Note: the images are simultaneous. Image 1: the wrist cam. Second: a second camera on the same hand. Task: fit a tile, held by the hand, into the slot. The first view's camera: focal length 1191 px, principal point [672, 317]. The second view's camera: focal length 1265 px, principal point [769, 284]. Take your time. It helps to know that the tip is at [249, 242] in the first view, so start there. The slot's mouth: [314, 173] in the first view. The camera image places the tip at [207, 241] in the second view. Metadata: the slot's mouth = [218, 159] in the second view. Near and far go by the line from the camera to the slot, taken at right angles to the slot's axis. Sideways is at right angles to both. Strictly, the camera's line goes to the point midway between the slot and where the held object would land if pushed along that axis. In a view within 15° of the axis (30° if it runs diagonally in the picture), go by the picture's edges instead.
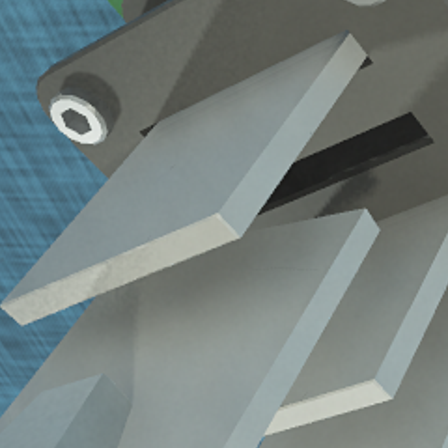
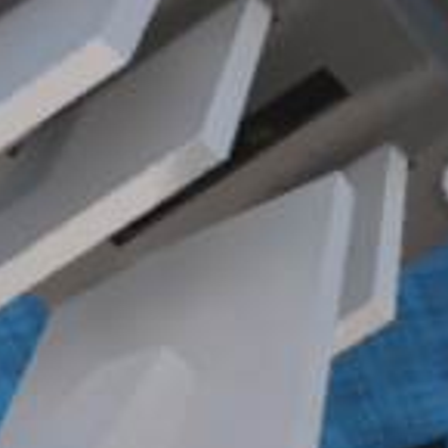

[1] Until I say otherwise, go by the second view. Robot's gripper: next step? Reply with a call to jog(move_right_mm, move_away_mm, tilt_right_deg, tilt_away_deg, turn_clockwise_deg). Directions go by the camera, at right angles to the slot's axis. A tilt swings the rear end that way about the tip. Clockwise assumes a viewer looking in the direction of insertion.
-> jog(-1.3, -0.9, 0, 0, -9)
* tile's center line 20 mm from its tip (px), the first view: [151, 386]
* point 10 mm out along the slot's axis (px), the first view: [275, 230]
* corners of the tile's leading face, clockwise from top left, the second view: [60, 291], [339, 169], [354, 191], [79, 312]
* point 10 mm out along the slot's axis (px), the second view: [201, 210]
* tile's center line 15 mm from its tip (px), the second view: [178, 337]
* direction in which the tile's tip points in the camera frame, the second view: [-0.18, -0.58, 0.80]
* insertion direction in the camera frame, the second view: [-0.18, -0.58, 0.80]
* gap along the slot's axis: 14 mm
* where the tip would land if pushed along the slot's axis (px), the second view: [229, 170]
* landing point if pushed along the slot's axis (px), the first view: [304, 162]
